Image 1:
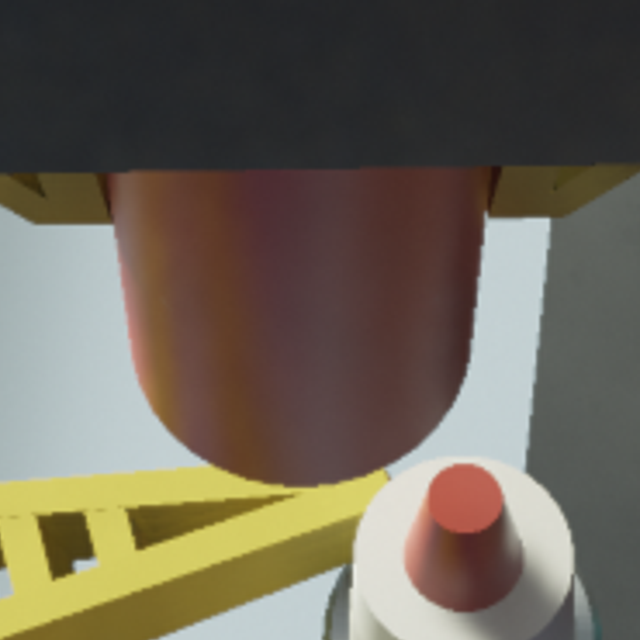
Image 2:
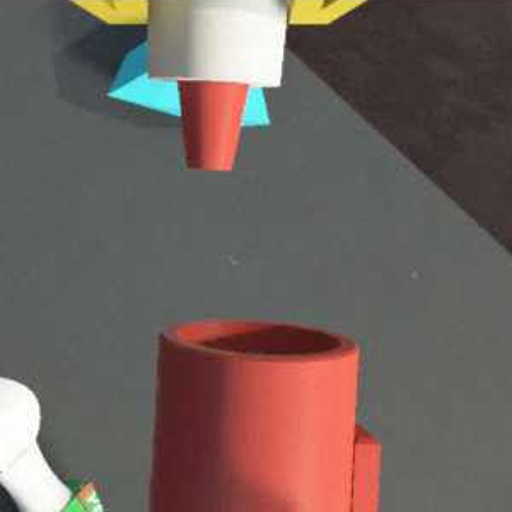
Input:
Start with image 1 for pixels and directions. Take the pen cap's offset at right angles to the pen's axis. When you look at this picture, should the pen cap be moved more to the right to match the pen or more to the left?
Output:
right
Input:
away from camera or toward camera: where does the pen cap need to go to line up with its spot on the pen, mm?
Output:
toward camera, 3.4 mm
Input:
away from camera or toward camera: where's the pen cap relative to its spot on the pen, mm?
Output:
away from camera, 3.4 mm
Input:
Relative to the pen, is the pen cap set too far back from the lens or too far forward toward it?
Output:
Too far back from the lens, 3.4 mm.
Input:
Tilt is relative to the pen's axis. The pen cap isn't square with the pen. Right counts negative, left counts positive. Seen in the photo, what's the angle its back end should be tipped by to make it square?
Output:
2°
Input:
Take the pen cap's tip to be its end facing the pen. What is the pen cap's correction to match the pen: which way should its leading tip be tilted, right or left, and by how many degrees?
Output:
Right, 2 degrees
